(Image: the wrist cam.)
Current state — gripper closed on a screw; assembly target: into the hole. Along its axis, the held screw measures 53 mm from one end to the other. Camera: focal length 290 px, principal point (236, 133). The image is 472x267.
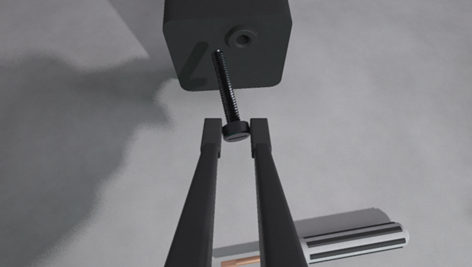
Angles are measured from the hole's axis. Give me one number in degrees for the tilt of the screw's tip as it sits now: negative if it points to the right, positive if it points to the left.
+9°

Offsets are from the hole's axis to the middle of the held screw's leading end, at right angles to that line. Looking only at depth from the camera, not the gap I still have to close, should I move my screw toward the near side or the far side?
Toward the far side.

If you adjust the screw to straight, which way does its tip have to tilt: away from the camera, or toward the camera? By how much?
Away from the camera, 8 degrees

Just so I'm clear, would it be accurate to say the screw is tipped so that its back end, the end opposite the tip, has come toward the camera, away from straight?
No

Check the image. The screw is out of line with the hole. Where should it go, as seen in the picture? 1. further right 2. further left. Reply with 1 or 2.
1

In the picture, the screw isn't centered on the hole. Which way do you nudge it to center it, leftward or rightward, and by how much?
Rightward, 15.8 mm

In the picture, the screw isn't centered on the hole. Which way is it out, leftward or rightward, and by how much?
Leftward, 15.8 mm
